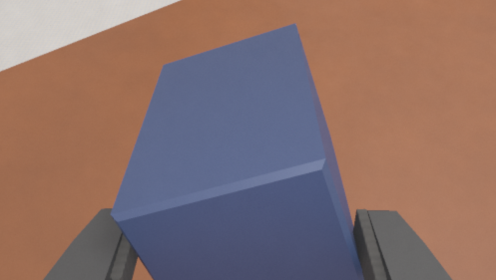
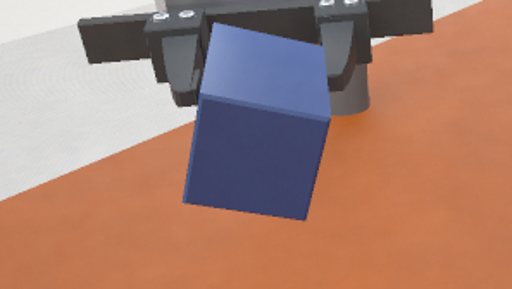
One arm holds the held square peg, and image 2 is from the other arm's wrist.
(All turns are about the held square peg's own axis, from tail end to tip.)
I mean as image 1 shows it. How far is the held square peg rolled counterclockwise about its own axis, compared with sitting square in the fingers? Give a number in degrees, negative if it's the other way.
19
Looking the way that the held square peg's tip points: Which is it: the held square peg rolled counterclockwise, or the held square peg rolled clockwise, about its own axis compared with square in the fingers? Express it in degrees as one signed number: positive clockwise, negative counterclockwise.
-19
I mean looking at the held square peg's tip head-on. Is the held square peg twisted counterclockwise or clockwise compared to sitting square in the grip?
Clockwise
